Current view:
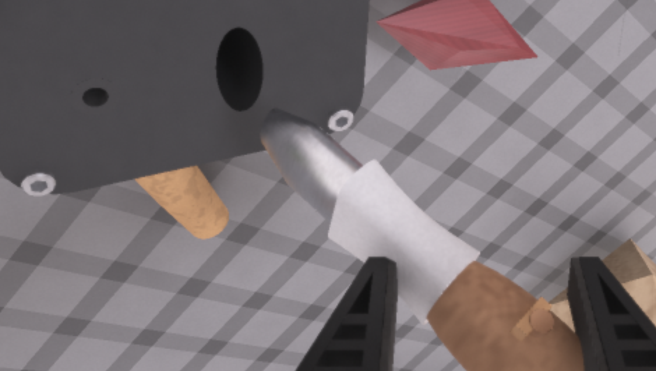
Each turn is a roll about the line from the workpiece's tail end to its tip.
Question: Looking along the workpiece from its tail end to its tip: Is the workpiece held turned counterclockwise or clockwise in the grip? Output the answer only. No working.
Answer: Clockwise
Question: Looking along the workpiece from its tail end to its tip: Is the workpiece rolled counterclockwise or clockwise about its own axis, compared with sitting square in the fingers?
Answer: Clockwise
